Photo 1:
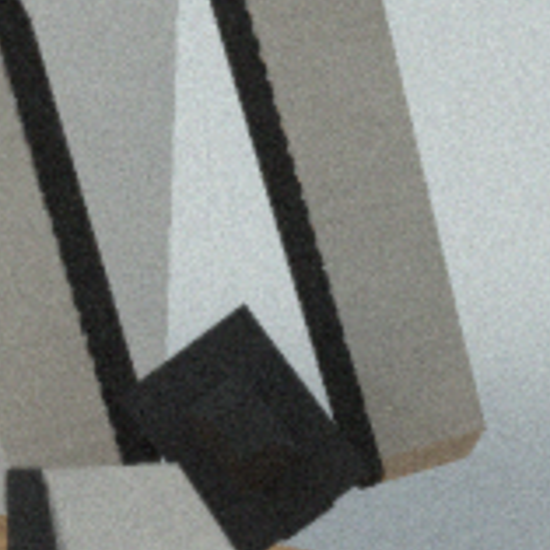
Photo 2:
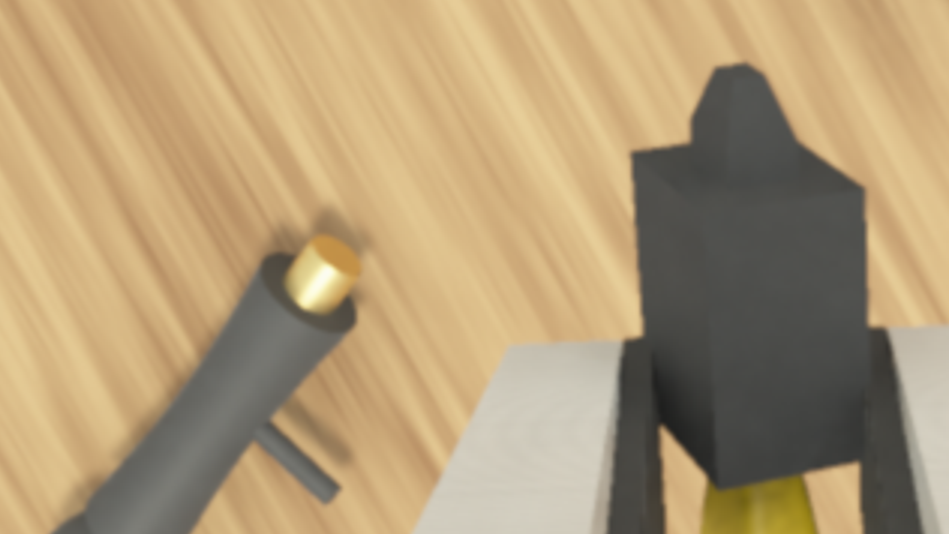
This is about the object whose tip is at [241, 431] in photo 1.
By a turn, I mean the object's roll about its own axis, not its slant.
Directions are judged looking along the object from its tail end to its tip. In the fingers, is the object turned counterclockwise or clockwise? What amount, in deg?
clockwise, 19.8°

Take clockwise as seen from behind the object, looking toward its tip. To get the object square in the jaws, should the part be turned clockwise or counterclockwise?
counterclockwise

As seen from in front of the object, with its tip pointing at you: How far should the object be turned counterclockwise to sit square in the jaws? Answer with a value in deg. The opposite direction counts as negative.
-19.8
